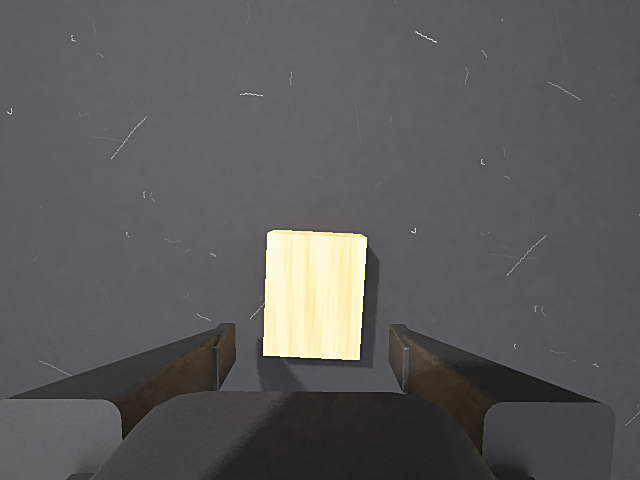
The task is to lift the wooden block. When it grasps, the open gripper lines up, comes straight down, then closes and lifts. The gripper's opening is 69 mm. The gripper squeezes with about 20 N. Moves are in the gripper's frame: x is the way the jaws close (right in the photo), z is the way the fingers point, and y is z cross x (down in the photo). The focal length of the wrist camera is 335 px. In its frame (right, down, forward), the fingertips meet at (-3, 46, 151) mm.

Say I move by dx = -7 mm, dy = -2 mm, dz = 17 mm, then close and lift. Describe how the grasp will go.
It's held firmly, and lifts cleanly.
